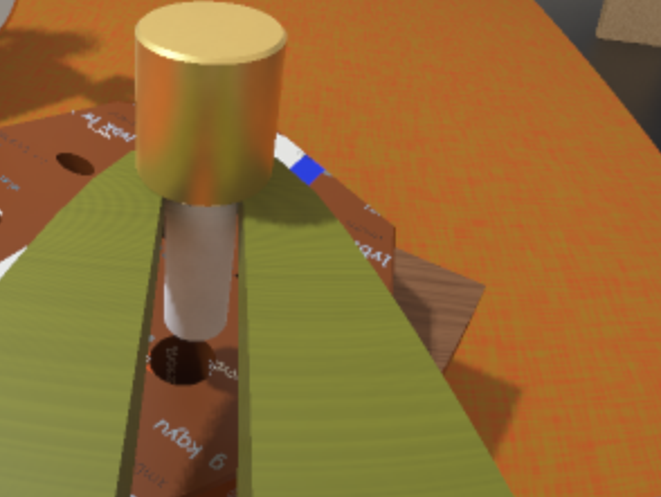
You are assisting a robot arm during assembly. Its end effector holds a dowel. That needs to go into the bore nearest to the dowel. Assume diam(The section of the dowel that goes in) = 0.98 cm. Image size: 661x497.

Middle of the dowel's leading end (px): (195, 317)
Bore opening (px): (182, 359)
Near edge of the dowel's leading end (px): (194, 341)
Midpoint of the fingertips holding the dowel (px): (204, 169)
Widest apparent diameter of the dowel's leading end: 62 px
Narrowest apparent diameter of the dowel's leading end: 46 px
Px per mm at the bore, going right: 5.9
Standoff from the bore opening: 11.5 mm
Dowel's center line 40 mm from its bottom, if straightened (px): (207, 97)
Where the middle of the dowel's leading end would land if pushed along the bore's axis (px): (193, 360)
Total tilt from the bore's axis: 0°
